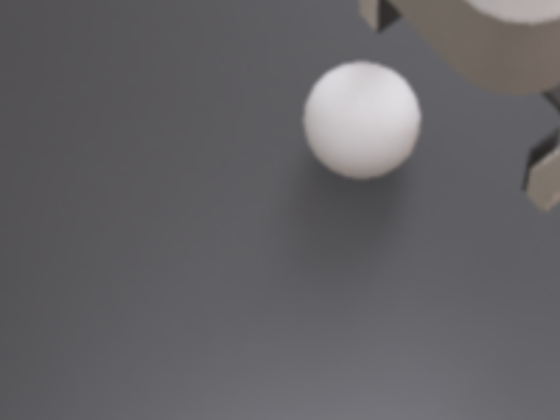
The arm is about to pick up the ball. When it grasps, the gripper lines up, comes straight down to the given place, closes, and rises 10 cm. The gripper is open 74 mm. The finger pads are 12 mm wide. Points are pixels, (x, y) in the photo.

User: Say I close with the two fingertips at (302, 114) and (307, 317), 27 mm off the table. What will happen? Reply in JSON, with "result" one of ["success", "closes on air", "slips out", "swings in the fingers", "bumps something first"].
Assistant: {"result": "bumps something first"}
